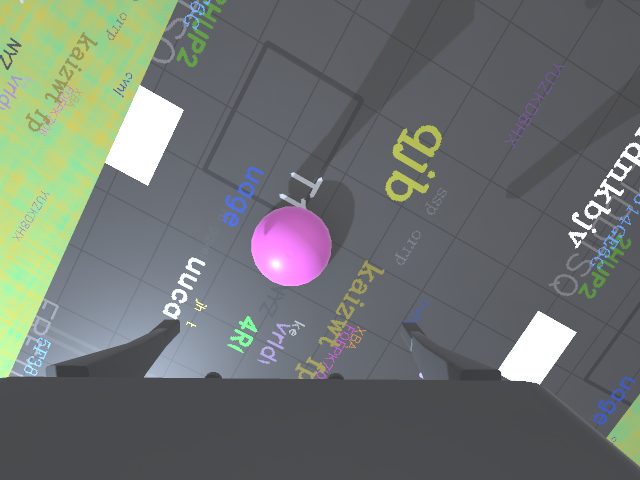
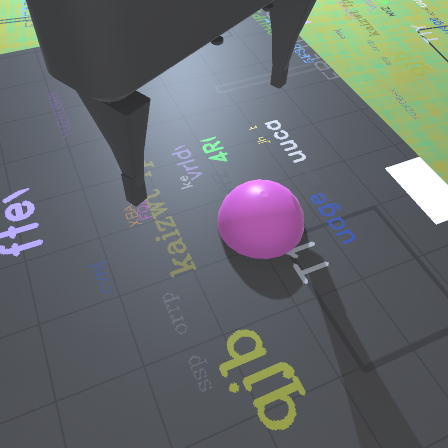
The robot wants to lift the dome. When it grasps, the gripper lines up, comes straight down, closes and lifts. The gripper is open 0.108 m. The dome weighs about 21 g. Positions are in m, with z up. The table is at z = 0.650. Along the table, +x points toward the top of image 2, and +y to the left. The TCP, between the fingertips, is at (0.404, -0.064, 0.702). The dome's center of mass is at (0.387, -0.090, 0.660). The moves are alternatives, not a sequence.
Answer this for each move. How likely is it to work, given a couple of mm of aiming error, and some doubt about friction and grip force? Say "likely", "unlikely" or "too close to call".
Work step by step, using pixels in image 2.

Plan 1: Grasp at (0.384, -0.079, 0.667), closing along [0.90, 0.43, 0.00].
Open fingertips: (202, 147) and (292, 283)
Their height above the table: 0.017 m
Way in: clear.
The fingers overlap it by 0.007 m from their tips.
They meet a corner or a slope.
That's too steep for friction to hold.
Answer: unlikely

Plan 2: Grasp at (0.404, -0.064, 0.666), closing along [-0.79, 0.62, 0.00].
Open fingertips: (150, 240) and (268, 135)
Their height above the table: 0.016 m
Way in: clear.
Between the pads: nothing. They close 0.010 m to the side of it.
Answer: unlikely
